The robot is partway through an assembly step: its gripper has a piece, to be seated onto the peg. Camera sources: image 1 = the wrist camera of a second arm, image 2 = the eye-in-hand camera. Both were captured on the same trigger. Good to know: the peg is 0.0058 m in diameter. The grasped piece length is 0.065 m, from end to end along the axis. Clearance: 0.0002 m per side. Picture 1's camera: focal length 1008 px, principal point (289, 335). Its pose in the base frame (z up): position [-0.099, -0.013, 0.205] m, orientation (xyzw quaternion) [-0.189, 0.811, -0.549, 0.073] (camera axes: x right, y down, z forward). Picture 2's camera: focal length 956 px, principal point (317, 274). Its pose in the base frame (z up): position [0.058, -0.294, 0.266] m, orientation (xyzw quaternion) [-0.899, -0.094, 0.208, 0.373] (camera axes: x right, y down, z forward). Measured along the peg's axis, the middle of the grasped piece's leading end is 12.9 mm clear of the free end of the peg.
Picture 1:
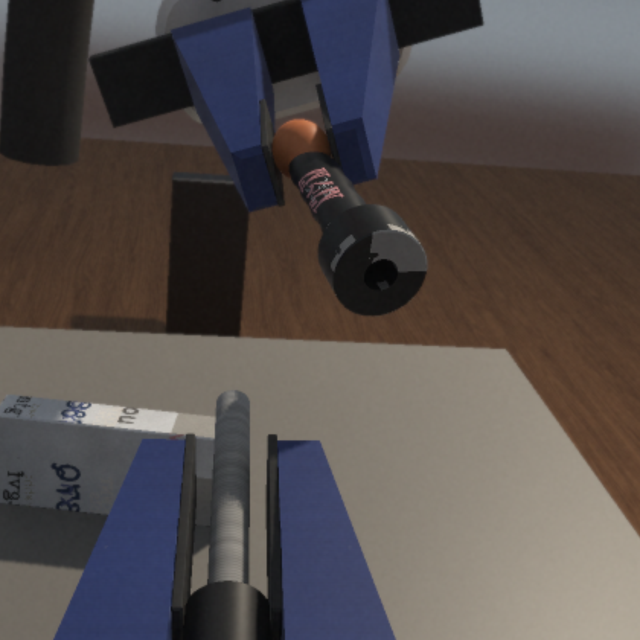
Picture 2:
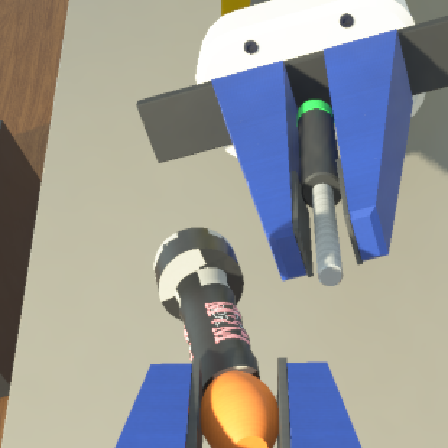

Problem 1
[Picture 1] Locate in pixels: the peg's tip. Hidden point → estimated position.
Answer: (233, 402)

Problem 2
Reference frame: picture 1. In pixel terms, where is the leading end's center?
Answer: (381, 275)

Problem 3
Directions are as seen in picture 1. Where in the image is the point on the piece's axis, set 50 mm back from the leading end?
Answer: (308, 161)

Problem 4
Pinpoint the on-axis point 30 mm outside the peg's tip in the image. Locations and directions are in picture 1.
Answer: (235, 309)

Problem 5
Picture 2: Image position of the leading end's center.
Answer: (195, 264)

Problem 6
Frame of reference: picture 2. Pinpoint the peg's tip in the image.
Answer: (330, 276)

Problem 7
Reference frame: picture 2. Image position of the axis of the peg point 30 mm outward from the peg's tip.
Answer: (337, 351)

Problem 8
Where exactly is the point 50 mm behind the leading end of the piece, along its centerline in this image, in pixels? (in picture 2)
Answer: (233, 396)

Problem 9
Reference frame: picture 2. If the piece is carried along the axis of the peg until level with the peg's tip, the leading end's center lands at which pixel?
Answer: (199, 235)

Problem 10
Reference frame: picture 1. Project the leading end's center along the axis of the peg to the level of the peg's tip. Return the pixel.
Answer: (389, 314)

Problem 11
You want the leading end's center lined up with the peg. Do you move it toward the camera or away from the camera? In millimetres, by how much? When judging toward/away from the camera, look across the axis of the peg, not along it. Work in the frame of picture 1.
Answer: Away, 15.2 mm

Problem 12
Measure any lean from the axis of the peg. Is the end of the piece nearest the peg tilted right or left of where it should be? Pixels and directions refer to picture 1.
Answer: right

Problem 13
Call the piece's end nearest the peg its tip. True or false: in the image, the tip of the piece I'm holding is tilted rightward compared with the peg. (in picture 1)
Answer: True

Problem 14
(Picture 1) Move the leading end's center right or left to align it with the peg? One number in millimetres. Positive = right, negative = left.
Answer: -27.3

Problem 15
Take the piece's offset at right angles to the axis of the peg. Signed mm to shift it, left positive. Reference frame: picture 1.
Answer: 27.3 mm
